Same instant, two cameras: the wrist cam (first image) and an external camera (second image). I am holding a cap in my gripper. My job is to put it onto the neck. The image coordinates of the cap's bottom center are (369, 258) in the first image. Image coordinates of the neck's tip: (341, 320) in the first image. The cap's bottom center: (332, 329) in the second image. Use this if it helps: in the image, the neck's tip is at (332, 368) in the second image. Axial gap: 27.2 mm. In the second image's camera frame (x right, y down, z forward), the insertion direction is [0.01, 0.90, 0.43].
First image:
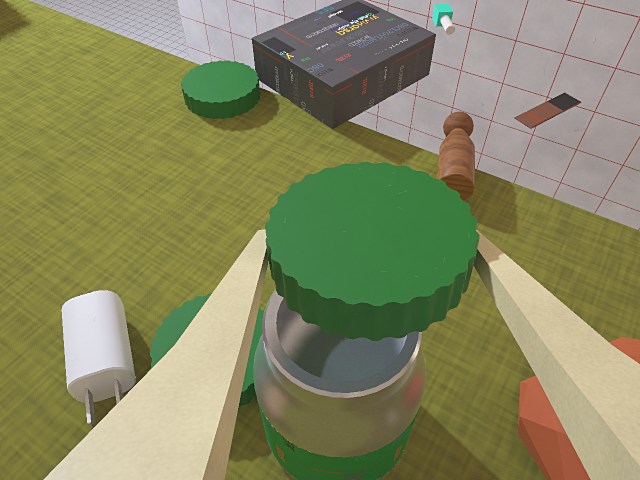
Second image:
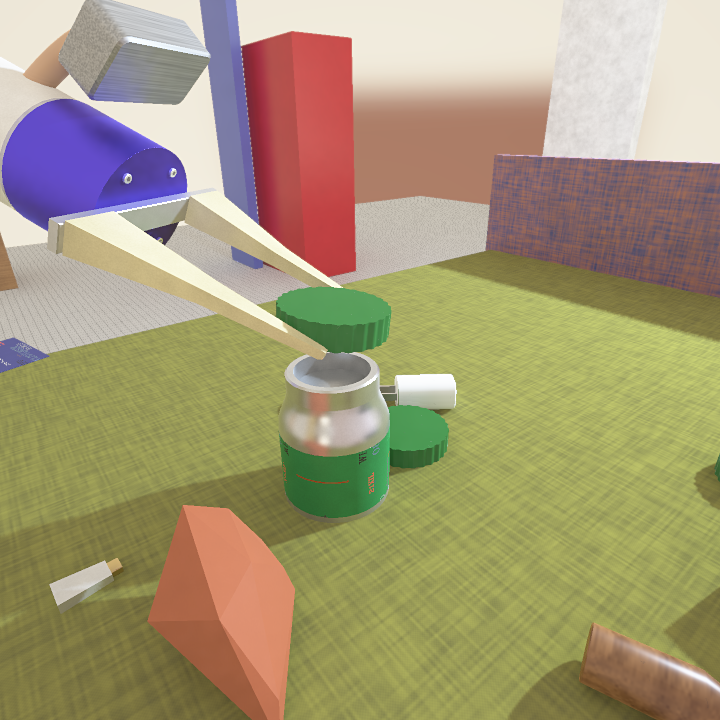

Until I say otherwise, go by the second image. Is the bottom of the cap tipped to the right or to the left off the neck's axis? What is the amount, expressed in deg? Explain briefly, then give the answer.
Bottom at (332, 329)
10 mm back along its center line: (333, 311)
If it were straight, that would be at (331, 311)
The difference has a component of 1.9 px to the right
At about 1.93 px/mm, that's 1.9 / 1.93 = 1.0 mm
Its top leans asin(1.0 / 10) = 6° that way, so its bottom points to the left
Final answer: left, 6 degrees
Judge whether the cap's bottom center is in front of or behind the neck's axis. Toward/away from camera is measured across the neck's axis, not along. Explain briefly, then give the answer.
The second image: bottom at (332, 329), neck at (332, 368)
The first image: bottom at (369, 258), neck at (341, 320)
Let g be the gap along the axis, d the offset away from the second image's camera, and s the offset to the right in the second image
s ≈ 1.2 mm
In the second image it looks 20.5 mm out along the axis: 0.9 g + 0.44 d = 20.5
In the first image it looks 7.2 mm across the axis (right is positive): -0.89 d - 0.46 s = 7.2
Solving: g = 27.0 mm, d = -8.7 mm
Final answer: in front
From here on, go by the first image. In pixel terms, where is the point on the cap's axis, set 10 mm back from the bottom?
(370, 234)
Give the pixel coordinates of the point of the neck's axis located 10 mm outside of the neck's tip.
(342, 303)
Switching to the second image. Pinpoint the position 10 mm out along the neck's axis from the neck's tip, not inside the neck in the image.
(331, 352)
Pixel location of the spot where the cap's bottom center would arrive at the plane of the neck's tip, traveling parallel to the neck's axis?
(334, 375)
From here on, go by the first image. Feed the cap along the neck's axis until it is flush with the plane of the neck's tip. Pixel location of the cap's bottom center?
(363, 308)
